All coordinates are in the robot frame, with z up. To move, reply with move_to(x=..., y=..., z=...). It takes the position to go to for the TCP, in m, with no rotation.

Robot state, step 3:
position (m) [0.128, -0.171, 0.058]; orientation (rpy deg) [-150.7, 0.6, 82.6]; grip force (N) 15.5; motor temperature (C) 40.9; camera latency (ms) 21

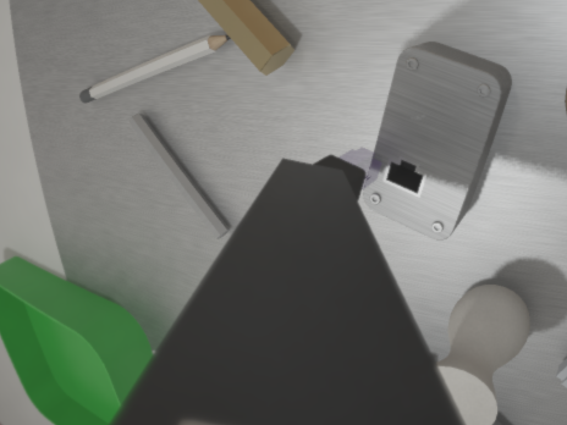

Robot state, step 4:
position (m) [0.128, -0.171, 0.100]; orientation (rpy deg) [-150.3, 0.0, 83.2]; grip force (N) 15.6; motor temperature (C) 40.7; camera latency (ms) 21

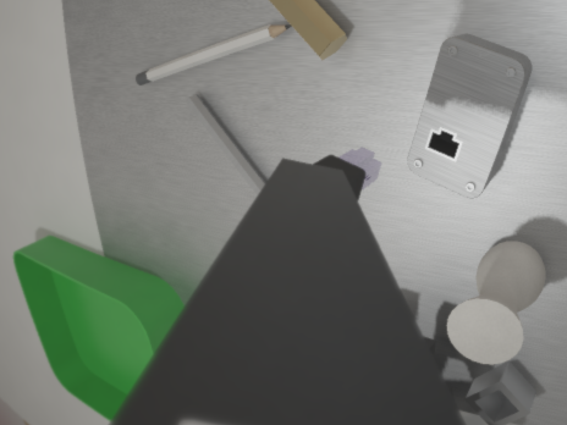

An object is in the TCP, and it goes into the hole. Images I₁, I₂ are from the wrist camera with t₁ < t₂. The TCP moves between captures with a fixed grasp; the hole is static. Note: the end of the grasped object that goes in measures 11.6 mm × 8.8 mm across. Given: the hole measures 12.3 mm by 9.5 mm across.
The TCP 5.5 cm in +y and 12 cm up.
move_to(x=0.128, y=-0.116, z=0.220)
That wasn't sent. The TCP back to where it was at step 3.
move_to(x=0.128, y=-0.171, z=0.058)
